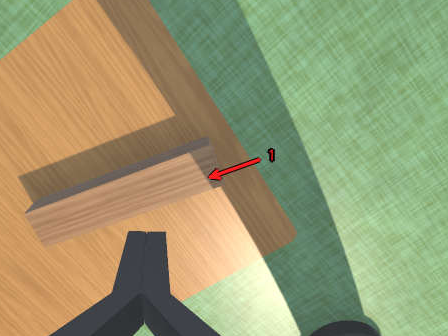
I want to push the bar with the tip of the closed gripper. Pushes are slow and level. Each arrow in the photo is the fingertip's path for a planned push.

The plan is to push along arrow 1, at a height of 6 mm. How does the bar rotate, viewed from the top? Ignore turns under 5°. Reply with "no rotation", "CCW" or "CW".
no rotation
